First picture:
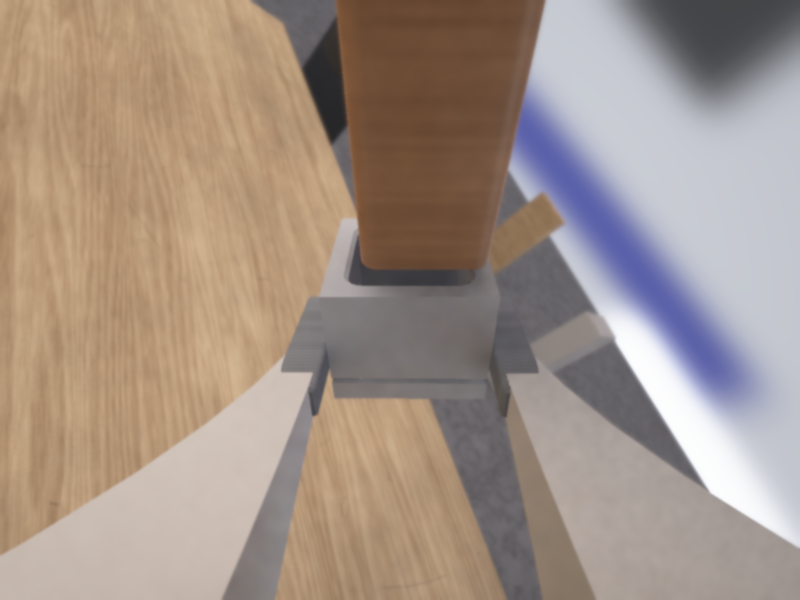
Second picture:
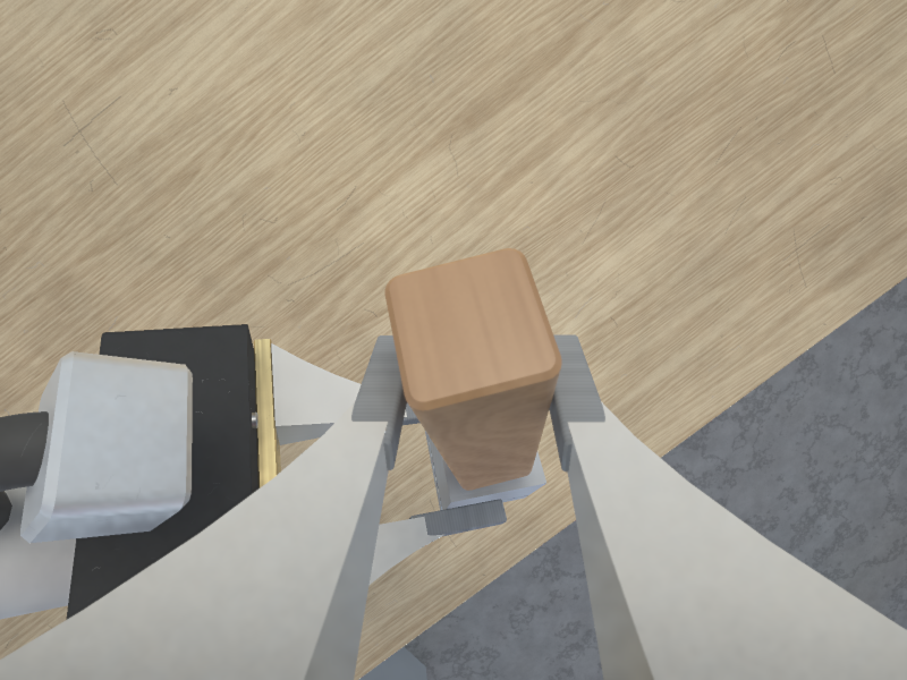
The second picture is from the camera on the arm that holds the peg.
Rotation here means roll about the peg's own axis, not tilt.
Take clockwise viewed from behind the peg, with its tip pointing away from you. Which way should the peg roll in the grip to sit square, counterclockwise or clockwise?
Clockwise
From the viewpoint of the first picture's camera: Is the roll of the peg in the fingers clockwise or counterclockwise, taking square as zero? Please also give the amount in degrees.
14° counterclockwise
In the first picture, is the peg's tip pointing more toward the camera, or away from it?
Away
